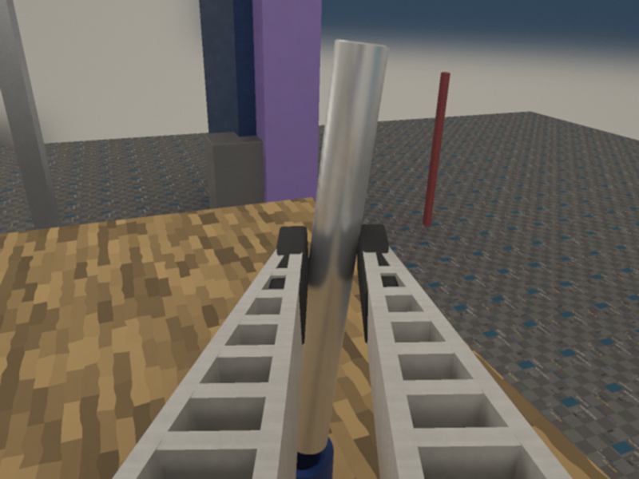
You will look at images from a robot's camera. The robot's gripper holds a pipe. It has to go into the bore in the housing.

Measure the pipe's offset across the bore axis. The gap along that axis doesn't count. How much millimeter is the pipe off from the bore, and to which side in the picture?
2.1 mm to the right
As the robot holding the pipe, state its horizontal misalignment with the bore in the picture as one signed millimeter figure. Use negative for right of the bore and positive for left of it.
-2.1 mm
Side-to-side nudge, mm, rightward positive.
-2.1 mm
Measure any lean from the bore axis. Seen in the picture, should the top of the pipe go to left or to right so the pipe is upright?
left
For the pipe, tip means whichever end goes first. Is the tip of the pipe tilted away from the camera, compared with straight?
No
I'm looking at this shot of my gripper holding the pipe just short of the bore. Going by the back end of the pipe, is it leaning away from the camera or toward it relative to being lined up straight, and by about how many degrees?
Away from the camera, 4°
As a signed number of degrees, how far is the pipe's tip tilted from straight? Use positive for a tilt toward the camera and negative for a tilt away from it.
+4°
